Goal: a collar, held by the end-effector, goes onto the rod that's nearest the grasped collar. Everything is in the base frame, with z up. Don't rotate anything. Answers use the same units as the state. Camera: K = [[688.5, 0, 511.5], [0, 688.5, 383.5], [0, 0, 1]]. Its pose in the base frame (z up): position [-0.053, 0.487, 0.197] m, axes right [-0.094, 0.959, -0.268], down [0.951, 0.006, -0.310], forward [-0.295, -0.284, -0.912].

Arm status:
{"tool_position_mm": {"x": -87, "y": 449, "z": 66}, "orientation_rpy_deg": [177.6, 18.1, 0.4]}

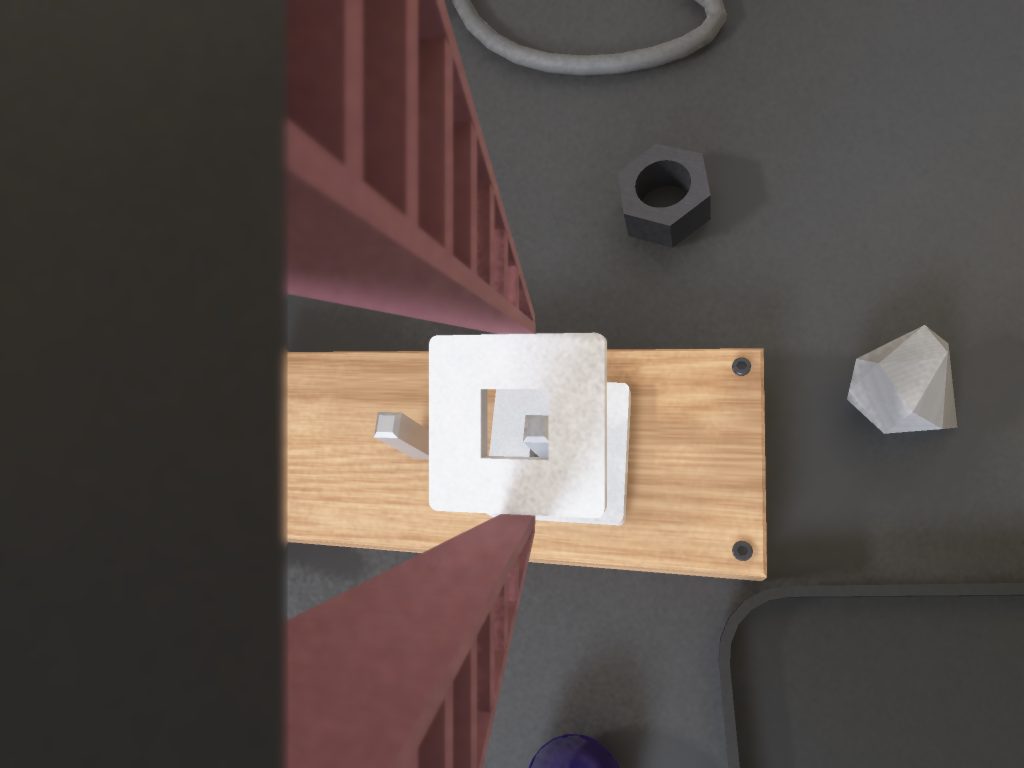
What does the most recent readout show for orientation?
[177.6, 18.1, 0.4]
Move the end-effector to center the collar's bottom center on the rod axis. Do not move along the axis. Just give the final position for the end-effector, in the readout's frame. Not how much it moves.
{"x": -90, "y": 448, "z": 66}
